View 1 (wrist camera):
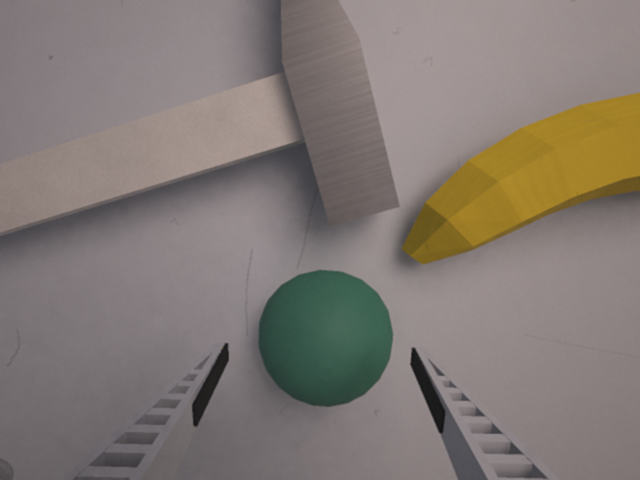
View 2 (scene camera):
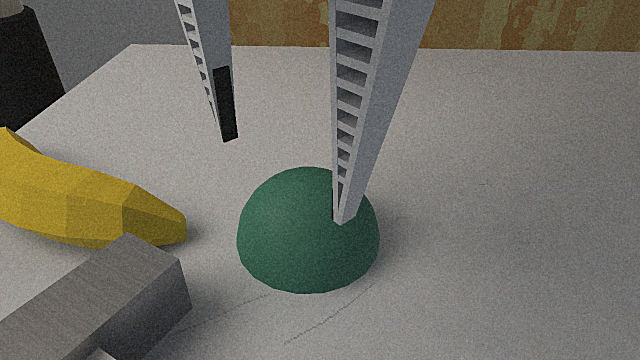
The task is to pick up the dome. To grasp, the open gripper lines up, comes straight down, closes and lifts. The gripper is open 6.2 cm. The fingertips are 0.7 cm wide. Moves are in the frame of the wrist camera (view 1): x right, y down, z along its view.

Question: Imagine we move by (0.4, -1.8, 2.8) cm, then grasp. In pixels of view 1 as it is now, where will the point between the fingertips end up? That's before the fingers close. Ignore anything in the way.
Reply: (329, 290)

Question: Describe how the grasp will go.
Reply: A finger catches its edge, and pushes it aside.

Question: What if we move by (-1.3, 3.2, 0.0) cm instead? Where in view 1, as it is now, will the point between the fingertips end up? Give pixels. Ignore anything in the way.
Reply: (281, 447)

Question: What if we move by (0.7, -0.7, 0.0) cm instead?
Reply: (339, 331)

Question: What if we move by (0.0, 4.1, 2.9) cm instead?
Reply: (319, 427)

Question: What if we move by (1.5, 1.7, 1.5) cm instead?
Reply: (358, 384)
